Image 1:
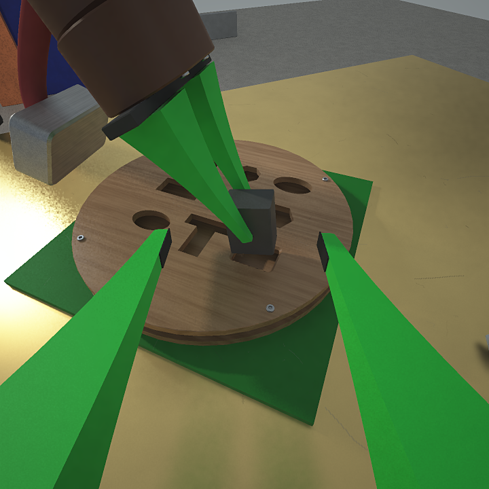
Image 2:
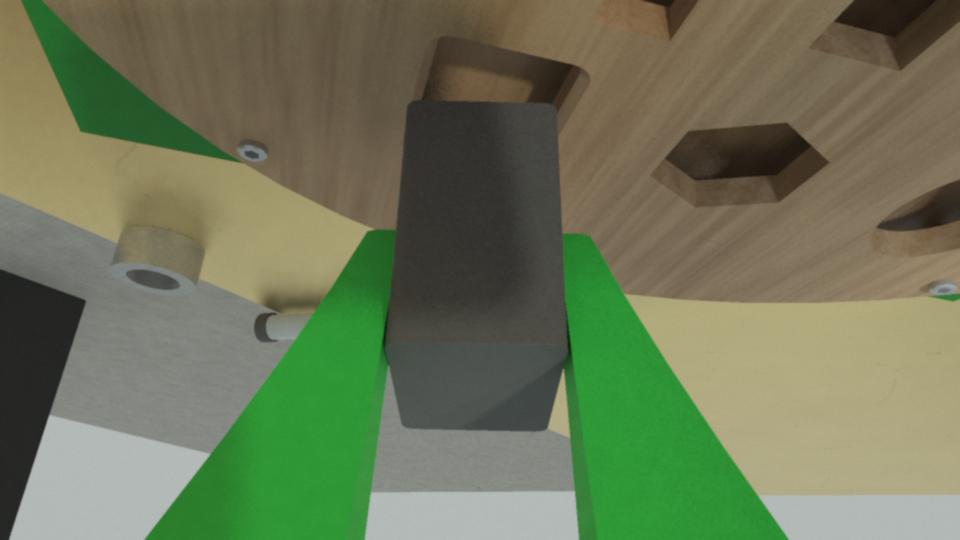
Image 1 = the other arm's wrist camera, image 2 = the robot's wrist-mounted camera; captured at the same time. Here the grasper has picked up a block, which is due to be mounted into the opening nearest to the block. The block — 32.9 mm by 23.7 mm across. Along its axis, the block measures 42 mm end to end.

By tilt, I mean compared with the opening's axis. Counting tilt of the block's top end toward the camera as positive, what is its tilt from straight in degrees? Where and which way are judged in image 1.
-5.2°

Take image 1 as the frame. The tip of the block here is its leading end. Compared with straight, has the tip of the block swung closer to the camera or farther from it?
closer

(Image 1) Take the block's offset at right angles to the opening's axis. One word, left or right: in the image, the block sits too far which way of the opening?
left

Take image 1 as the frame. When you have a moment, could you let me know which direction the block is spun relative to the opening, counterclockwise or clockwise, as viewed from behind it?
Counterclockwise

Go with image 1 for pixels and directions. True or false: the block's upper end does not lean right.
true

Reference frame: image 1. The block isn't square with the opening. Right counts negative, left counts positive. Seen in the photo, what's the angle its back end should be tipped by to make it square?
-6.9°
